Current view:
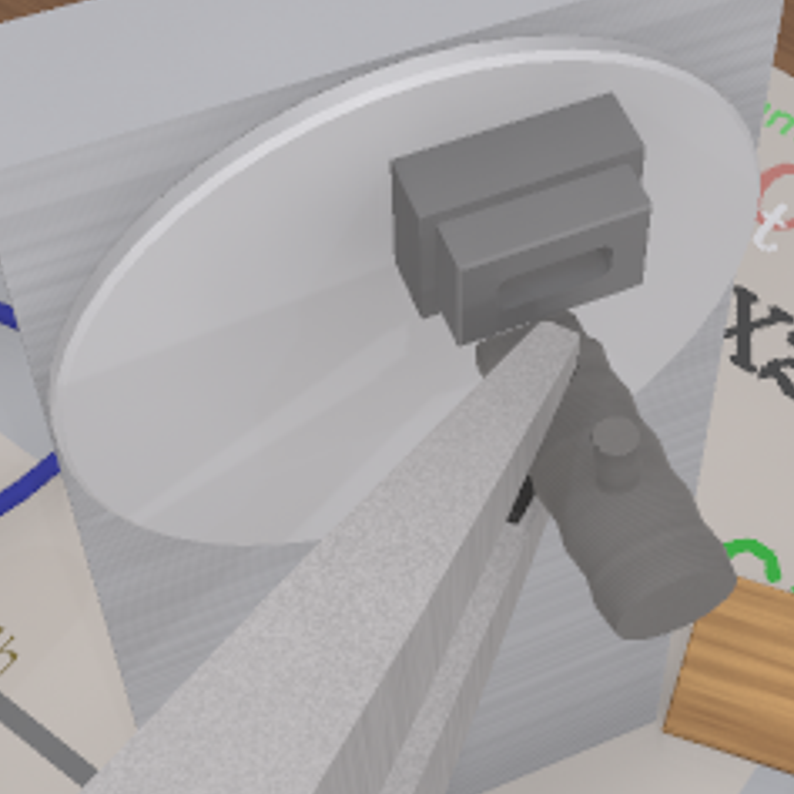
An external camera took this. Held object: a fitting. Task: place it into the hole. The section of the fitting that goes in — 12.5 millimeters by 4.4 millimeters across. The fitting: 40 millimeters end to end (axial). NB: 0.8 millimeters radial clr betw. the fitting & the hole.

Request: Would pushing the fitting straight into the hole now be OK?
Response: Not yet. Tilt the fitting's rear end 2 deg left and 8 deg away from the camera, pivoting on its tip. Shift the fitting 6.3 mm right and 6.2 mm toward the camera. Then guide it straight in.
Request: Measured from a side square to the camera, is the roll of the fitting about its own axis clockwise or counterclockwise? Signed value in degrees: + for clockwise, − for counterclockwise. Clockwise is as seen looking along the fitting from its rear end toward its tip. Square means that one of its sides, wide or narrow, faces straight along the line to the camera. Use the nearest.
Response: 16
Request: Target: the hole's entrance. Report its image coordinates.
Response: (555, 278)
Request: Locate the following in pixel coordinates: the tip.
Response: (524, 337)
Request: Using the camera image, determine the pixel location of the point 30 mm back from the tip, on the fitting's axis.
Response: (636, 533)
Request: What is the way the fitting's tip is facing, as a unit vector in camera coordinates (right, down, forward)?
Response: [-0.41, -0.59, 0.70]
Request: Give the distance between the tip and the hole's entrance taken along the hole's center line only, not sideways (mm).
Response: 1.3 mm
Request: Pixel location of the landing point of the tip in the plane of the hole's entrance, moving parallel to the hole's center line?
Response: (519, 328)
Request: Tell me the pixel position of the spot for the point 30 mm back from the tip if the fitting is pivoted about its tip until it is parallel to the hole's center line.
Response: (634, 555)
